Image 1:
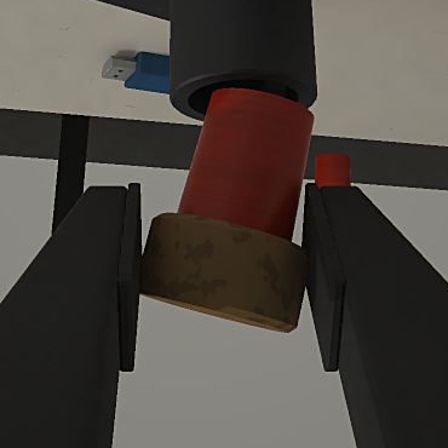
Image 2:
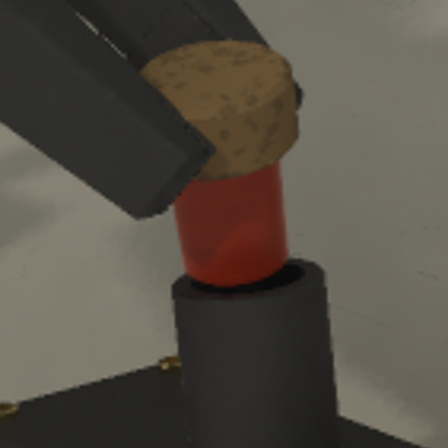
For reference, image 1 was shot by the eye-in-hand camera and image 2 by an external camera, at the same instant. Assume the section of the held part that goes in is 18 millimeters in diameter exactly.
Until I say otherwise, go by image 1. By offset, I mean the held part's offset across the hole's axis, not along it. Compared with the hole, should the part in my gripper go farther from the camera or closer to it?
It should go farther from the camera.
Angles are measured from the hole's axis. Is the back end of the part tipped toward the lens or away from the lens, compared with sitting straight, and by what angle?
Away from the lens, 5°
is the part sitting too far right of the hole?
yes
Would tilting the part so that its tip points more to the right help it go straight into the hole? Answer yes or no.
no
